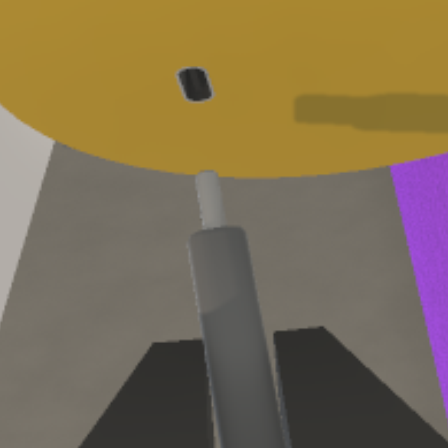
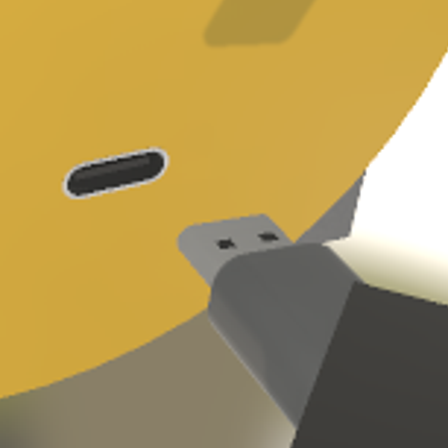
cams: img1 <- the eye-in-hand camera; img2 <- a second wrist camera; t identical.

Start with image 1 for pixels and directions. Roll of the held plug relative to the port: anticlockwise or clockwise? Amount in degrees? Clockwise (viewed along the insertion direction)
clockwise, 5°

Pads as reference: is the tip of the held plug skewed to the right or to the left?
left

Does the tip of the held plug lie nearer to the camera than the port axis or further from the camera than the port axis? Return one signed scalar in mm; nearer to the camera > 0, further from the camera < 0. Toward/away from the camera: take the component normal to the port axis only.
-4.8

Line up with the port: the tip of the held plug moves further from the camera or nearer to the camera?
nearer

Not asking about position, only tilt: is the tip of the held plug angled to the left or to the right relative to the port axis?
left
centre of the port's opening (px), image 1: (195, 84)
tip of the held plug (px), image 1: (207, 183)
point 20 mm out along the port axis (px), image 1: (211, 256)
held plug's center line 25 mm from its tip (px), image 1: (244, 402)
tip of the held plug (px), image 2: (223, 231)
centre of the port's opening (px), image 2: (116, 173)
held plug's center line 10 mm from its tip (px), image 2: (290, 305)
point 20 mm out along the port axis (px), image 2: (230, 329)
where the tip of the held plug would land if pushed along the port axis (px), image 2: (169, 163)
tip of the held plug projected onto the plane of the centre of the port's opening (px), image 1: (199, 102)

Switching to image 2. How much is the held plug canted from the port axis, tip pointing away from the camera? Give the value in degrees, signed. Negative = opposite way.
3

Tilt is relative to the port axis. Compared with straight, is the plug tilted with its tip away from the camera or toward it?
It's tilted with its tip away from the camera.

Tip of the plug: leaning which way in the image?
Left

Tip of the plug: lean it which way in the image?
Right
